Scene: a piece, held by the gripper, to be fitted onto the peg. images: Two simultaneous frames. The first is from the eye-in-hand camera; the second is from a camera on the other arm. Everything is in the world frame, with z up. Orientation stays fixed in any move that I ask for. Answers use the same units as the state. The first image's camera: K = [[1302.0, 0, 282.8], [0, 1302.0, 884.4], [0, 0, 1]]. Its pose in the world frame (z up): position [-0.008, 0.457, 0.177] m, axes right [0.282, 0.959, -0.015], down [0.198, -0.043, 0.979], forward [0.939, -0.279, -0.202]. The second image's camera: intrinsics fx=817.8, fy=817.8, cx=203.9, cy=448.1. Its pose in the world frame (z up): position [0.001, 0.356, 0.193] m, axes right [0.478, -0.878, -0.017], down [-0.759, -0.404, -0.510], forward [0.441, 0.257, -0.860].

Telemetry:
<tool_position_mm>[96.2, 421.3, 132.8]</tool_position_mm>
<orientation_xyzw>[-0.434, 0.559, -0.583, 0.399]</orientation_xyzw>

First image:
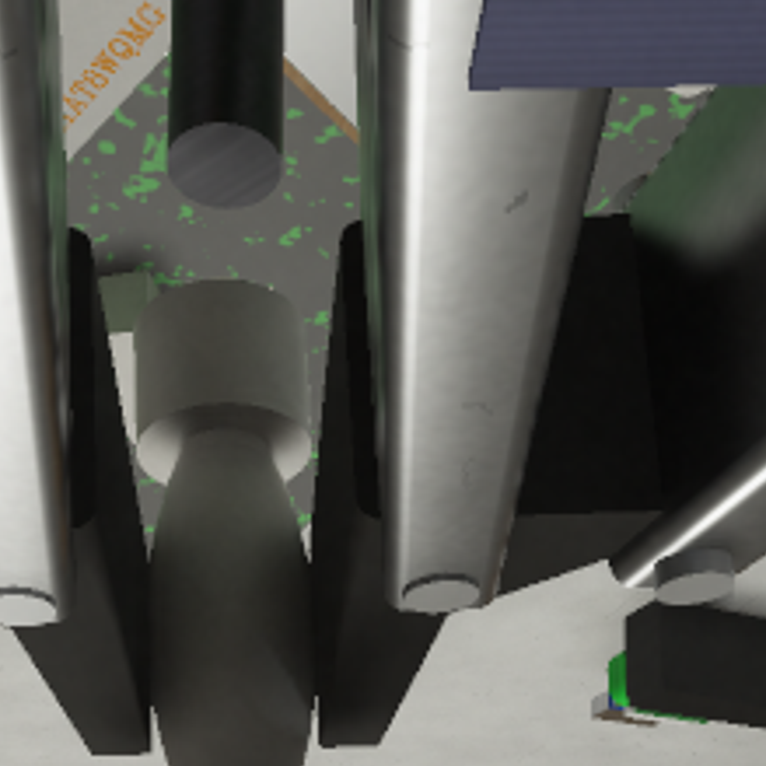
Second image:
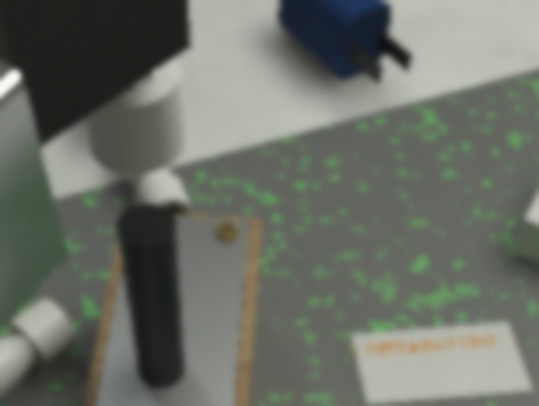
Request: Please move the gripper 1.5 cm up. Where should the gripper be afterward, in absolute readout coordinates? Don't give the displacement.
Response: [96.2, 421.3, 147.8]
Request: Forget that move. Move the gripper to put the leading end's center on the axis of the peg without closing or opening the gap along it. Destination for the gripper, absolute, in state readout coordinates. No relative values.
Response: [96.1, 421.3, 132.8]
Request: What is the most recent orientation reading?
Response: [-0.434, 0.559, -0.583, 0.399]
